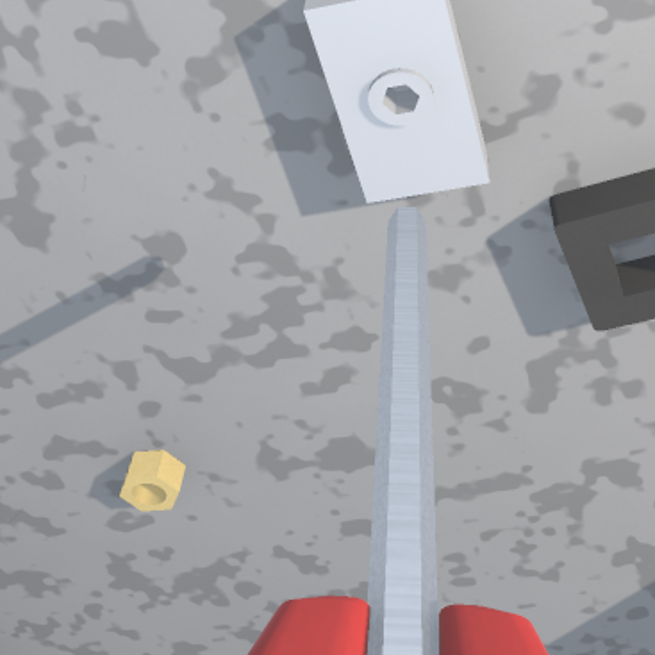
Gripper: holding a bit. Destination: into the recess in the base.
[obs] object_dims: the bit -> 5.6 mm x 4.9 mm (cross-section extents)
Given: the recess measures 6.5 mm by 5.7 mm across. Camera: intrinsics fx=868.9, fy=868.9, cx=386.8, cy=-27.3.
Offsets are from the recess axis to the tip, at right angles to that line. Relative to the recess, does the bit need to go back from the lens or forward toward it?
Forward toward the lens, 5.5 mm.

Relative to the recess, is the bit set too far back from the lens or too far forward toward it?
Too far back from the lens, 5.5 mm.

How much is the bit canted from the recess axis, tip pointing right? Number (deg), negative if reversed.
0

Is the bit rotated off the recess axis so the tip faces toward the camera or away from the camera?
Away

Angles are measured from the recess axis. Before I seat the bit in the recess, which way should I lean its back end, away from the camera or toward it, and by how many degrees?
Away from the camera, by 15 degrees.

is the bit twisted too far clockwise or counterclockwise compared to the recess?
clockwise

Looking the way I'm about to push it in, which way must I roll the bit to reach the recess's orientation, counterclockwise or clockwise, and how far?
Counterclockwise, 14°.

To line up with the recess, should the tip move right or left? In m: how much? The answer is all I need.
0.0014 m left

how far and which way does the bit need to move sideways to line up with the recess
1.4 mm left

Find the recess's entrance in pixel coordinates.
(400, 99)

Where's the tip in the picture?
(407, 221)

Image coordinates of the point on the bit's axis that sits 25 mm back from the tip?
(405, 323)

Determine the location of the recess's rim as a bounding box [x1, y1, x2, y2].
[382, 84, 418, 114]

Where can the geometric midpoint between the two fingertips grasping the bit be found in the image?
(404, 616)

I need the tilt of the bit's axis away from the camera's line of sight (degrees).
28

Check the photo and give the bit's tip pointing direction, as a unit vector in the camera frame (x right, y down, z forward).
[0.03, -0.22, 0.98]

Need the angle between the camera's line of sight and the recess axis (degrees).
36

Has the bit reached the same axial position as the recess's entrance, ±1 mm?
No

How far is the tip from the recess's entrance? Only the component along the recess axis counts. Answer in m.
0.0228 m

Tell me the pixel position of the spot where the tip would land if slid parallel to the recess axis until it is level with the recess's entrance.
(408, 126)

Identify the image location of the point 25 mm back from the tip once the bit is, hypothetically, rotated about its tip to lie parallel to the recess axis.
(404, 366)
